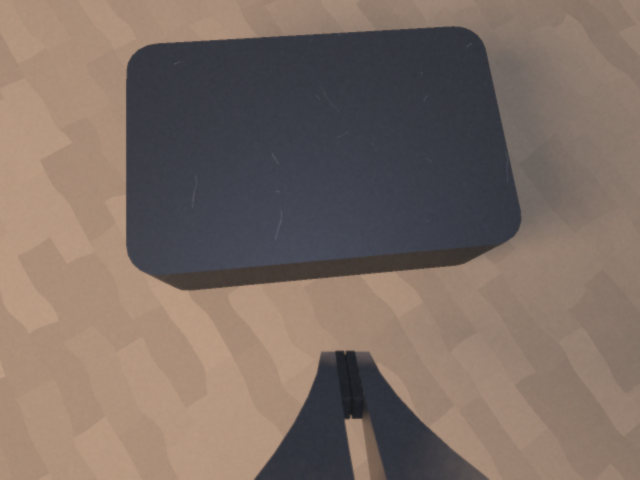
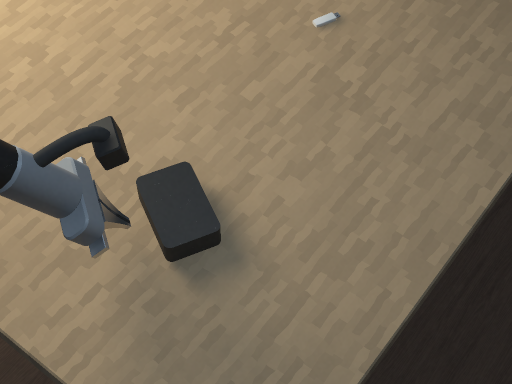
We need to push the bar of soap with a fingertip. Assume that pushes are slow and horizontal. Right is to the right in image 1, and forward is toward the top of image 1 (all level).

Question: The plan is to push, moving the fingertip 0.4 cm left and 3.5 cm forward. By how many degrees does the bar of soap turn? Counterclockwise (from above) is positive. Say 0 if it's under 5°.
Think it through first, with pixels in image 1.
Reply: The push goes from (344, 359) to (327, 210).
In image 1, it goes mostly up.
The center of mass is at (317, 162). Projected to the push's height, it's at (318, 147).
The push's line passes through the center of mass.
Pushing up, through the center of mass, slides it with almost no turn.
Answer: 0
